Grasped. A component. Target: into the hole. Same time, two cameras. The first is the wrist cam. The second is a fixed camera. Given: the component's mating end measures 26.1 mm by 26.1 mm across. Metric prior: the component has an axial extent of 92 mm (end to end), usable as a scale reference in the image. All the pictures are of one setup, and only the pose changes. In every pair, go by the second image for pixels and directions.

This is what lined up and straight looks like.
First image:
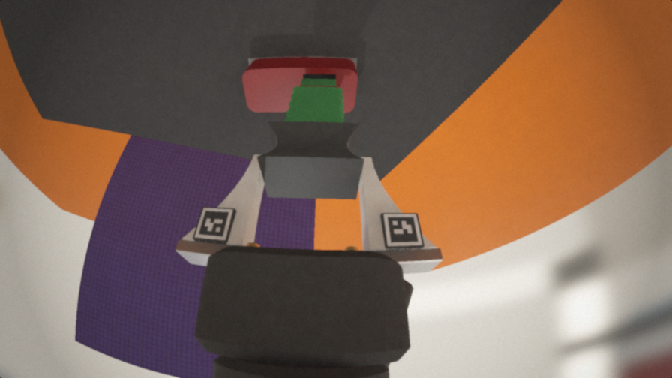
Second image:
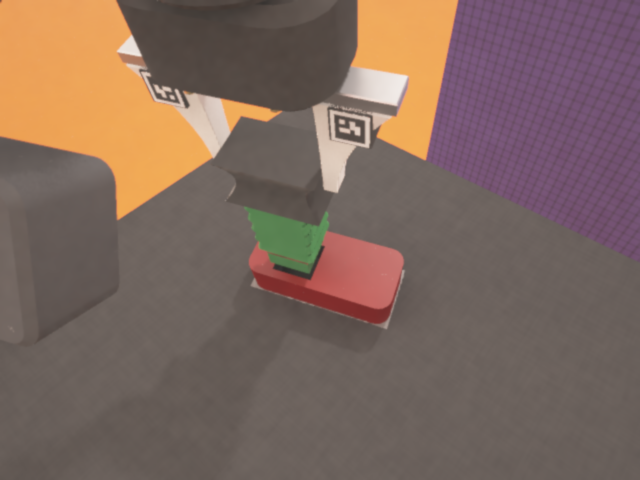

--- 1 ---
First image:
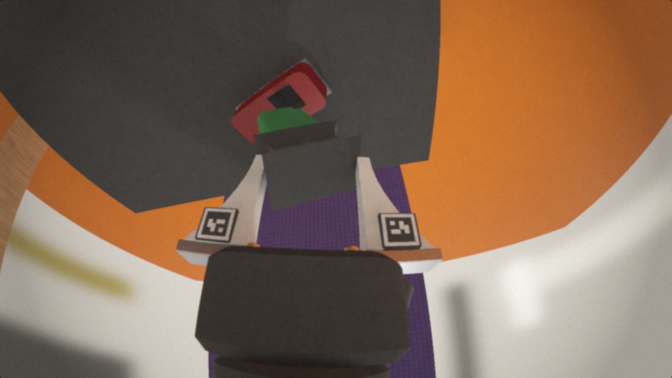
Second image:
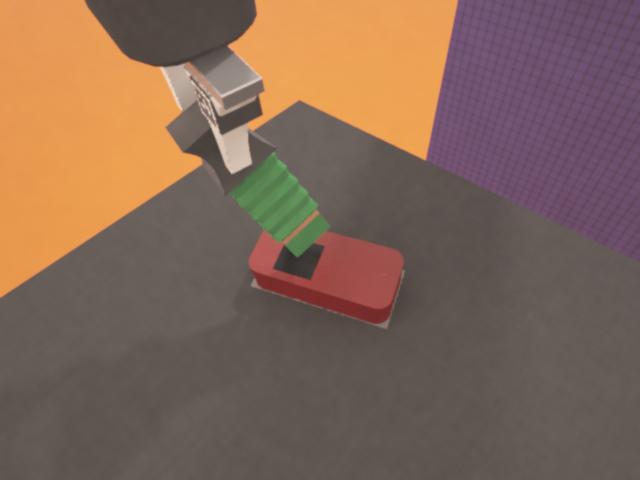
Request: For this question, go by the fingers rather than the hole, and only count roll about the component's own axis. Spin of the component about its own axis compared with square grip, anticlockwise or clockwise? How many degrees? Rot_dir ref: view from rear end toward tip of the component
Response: anticlockwise, 3°
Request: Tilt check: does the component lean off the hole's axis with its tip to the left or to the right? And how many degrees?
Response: right, 25°
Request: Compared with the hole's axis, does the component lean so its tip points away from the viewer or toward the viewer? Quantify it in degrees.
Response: toward, 18°
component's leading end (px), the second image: (305, 233)
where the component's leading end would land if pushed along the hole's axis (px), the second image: (309, 256)

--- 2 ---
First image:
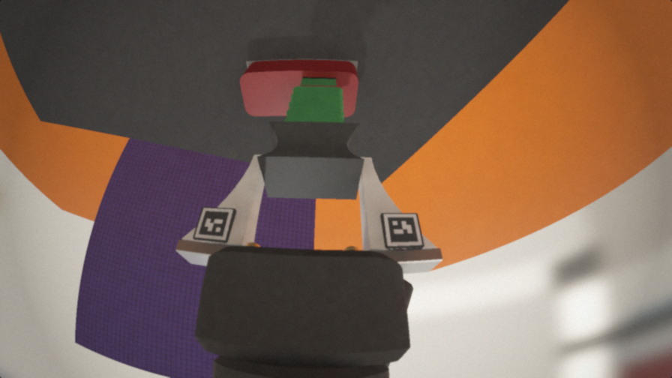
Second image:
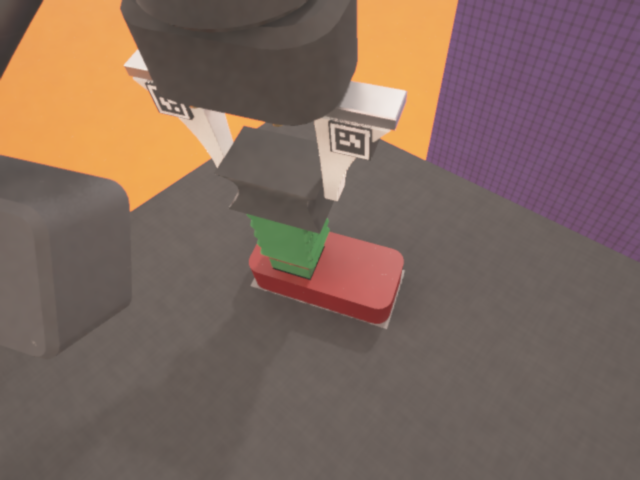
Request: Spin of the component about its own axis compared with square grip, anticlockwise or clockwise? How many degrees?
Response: 0°
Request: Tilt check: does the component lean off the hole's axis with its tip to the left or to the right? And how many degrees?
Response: 0°
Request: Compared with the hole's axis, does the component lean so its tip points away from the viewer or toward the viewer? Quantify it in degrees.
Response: 0°
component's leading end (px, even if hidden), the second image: (298, 256)
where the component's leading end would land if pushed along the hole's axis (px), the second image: (299, 257)

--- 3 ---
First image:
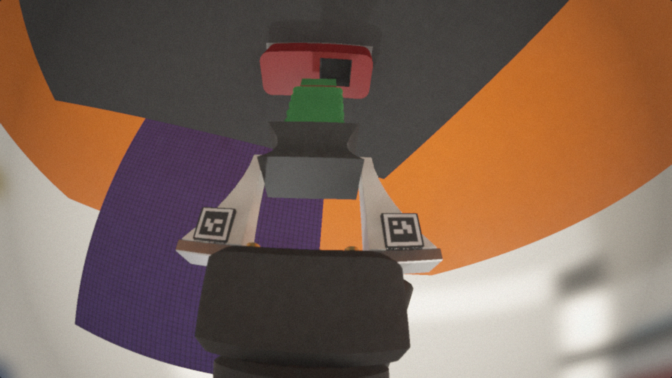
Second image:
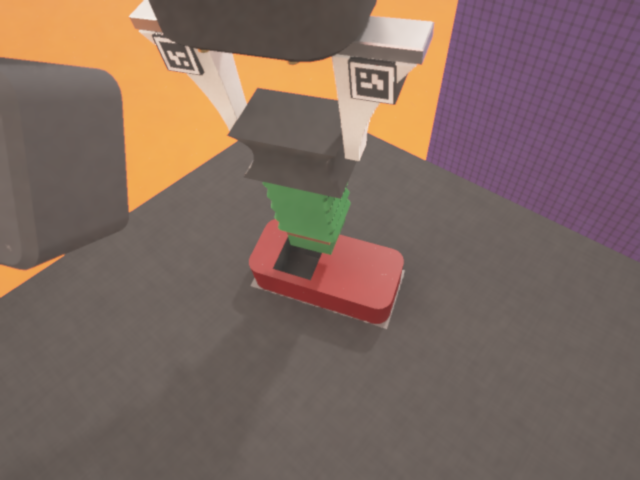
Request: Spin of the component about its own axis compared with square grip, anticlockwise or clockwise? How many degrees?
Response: 0°
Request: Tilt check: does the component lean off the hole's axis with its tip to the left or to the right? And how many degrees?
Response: right, 3°
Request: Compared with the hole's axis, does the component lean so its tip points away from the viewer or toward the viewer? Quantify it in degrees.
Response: toward, 1°
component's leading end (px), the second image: (318, 233)
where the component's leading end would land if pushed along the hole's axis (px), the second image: (320, 250)
